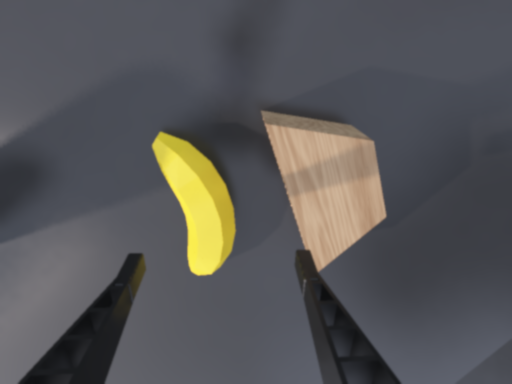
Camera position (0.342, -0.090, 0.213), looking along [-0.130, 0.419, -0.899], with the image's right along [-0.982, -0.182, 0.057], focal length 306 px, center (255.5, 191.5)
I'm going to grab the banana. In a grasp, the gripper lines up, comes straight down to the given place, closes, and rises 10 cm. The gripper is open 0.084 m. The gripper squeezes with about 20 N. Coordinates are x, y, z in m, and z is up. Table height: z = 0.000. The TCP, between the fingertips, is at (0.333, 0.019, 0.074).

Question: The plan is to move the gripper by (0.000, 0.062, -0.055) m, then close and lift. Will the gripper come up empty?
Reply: Yes

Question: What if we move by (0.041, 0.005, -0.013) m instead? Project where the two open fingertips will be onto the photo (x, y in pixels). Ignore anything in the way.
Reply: (79, 246) and (223, 243)

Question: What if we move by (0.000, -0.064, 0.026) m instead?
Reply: (132, 173) and (342, 171)

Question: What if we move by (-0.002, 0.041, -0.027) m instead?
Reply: (157, 284) and (277, 280)
